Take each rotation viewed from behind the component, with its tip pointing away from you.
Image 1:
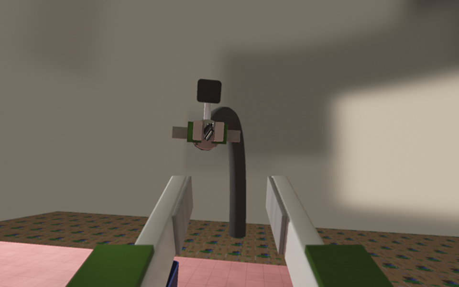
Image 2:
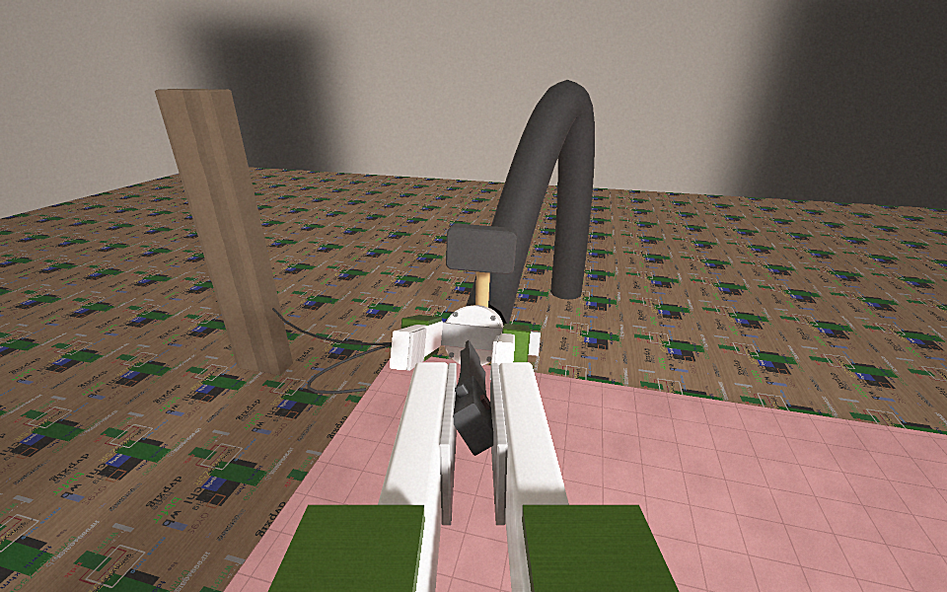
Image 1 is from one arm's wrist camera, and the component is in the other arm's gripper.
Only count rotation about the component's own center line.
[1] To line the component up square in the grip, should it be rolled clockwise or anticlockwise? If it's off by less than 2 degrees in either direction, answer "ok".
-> Clockwise
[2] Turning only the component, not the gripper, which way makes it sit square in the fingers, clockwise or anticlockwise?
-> Clockwise
